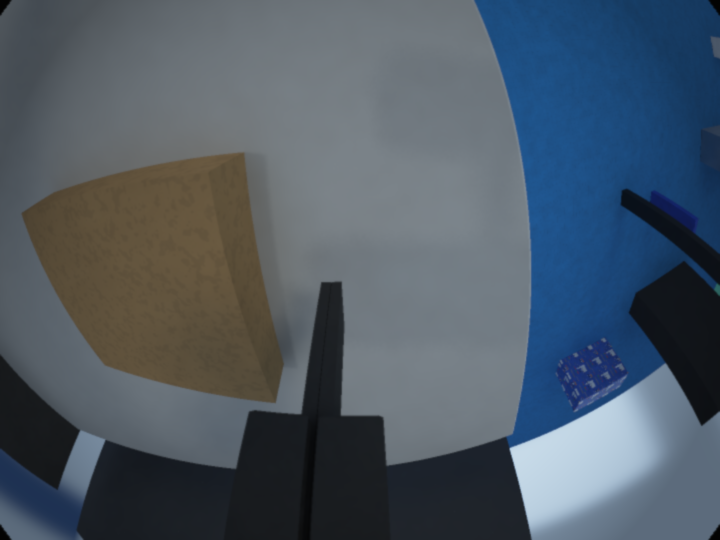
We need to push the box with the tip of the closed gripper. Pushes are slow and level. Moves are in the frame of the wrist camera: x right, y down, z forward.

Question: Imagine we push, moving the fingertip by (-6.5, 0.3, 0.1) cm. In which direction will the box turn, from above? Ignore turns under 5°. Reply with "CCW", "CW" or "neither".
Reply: neither

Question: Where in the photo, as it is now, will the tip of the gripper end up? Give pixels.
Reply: (192, 305)
